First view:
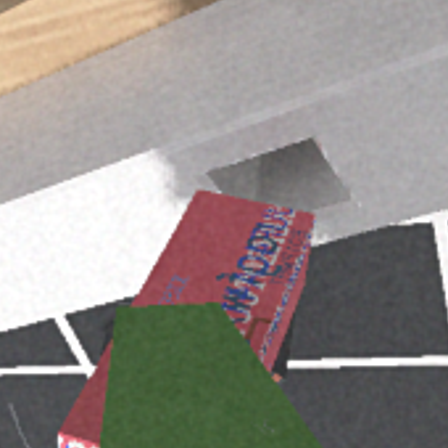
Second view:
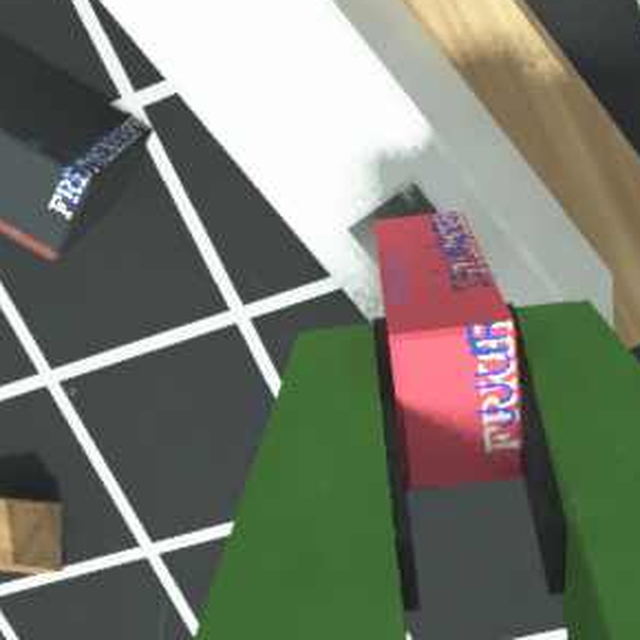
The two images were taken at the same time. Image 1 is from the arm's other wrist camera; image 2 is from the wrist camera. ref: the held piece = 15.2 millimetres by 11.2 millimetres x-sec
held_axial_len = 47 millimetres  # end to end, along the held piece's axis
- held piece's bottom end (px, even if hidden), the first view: x=252, y=235
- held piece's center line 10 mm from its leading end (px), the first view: x=231, y=280
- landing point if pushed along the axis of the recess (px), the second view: x=433, y=238

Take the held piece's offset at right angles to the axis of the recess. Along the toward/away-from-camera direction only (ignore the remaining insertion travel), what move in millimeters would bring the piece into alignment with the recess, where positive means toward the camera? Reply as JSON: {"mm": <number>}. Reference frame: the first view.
{"mm": -2.8}
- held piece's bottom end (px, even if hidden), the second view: x=423, y=271
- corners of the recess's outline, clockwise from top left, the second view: x=345, y=232, x=412, y=184, x=484, y=274, x=416, y=318
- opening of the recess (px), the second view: x=414, y=253
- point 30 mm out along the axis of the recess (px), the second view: x=378, y=356
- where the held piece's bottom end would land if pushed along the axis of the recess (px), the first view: x=263, y=174
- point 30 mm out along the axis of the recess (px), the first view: x=246, y=368
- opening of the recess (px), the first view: x=277, y=191
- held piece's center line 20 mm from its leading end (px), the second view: x=435, y=319

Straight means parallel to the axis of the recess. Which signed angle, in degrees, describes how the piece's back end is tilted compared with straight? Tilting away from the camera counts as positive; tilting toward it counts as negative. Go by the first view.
-12°

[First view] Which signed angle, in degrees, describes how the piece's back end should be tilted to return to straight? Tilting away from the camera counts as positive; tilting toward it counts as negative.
+12°
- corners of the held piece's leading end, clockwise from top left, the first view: x=202, y=191, x=311, y=214, x=301, y=278, x=197, y=254
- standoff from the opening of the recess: 1.11 cm

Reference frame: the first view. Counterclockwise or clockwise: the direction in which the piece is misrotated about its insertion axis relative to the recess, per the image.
clockwise

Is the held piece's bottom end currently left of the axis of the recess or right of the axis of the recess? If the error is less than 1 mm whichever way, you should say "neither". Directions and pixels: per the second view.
right

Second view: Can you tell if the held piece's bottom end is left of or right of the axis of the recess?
right
